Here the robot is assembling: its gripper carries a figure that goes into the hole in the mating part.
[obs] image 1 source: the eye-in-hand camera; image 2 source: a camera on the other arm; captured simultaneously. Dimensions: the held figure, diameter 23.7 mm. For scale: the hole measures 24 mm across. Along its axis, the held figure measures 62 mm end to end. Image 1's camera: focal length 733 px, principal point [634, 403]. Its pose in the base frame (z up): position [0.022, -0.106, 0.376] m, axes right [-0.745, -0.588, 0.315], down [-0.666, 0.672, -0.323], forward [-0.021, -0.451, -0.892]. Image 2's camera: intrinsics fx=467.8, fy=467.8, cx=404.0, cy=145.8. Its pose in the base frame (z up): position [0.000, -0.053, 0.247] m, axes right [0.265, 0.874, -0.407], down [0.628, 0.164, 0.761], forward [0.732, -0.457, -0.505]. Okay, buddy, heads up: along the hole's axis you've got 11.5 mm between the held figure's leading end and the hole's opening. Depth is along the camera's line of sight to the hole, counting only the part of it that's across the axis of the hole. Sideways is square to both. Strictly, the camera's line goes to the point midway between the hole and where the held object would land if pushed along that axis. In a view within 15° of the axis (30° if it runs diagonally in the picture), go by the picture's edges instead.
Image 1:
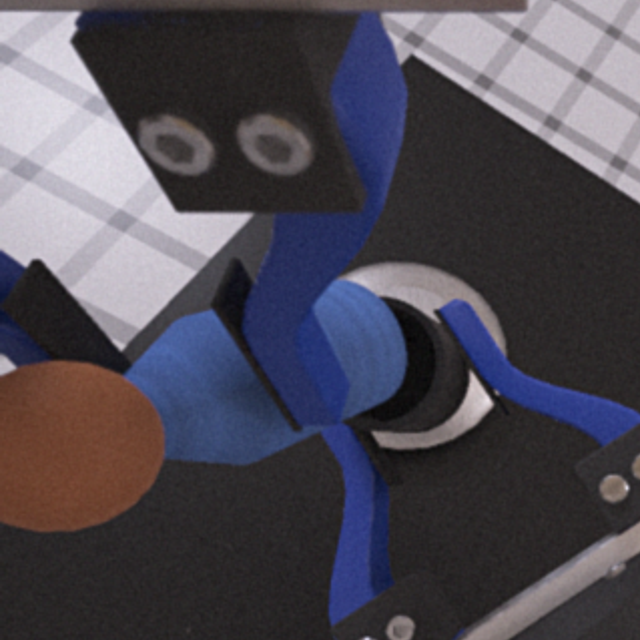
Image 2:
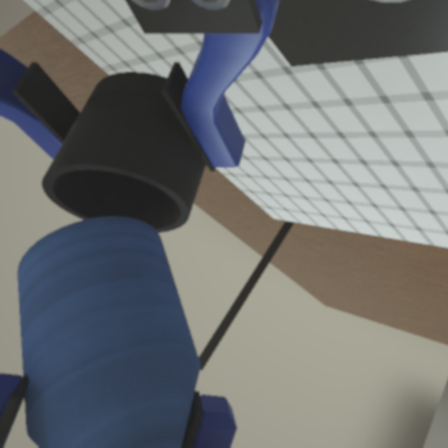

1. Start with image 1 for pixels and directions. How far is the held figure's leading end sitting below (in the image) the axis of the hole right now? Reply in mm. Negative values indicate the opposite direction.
-2.3
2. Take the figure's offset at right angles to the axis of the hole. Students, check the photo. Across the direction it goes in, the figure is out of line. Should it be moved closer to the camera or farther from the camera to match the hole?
Closer
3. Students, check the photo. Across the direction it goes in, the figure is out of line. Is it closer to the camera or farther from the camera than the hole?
Farther
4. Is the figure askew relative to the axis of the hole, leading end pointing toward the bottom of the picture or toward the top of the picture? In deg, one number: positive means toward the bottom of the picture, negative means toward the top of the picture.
-29.1
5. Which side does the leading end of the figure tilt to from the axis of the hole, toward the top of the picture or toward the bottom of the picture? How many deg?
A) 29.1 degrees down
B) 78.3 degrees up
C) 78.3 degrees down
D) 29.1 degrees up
D
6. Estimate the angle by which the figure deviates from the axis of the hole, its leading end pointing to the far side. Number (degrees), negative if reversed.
-16.6
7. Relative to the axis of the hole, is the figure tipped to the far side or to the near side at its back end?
far side
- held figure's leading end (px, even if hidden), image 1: [355, 343]
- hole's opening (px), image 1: [376, 363]
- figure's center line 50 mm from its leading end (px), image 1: [73, 442]
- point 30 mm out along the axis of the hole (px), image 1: [313, 342]
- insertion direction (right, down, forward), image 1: [-0.01, 0.06, 1.00]
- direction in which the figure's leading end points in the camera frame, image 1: [0.39, -0.32, 0.86]
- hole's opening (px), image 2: [119, 202]
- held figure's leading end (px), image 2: [95, 258]
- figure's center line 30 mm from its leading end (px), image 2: [122, 401]
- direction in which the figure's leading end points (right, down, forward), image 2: [-0.53, -0.61, 0.59]
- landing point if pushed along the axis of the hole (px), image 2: [117, 207]
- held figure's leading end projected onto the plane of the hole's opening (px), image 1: [376, 351]
